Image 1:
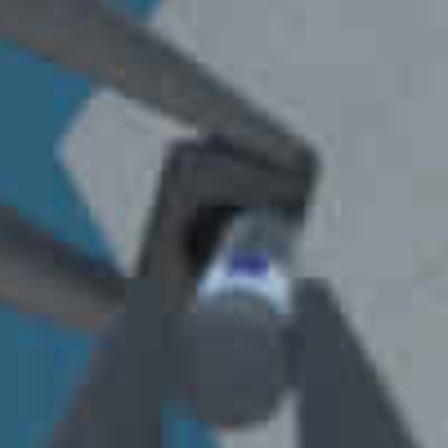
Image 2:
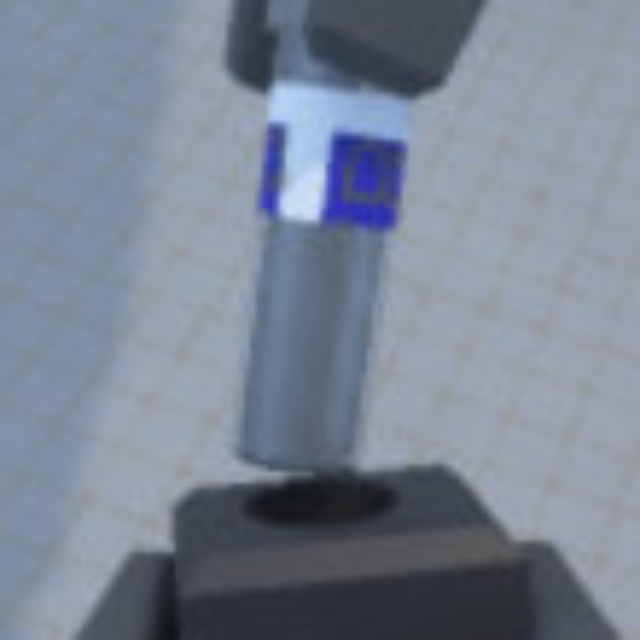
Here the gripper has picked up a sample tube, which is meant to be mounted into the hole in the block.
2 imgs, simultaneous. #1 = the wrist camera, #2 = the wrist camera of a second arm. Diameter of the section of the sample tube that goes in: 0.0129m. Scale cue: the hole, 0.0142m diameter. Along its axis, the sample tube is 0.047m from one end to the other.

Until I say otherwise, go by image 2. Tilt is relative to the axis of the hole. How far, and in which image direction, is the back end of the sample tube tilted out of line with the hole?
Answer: 11° to the right
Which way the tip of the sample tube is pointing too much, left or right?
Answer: It points too much to the left.
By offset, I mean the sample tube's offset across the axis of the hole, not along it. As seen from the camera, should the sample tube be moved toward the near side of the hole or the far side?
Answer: near
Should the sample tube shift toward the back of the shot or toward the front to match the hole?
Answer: Toward the front
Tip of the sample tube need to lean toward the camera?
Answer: No
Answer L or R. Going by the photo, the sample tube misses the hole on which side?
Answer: L
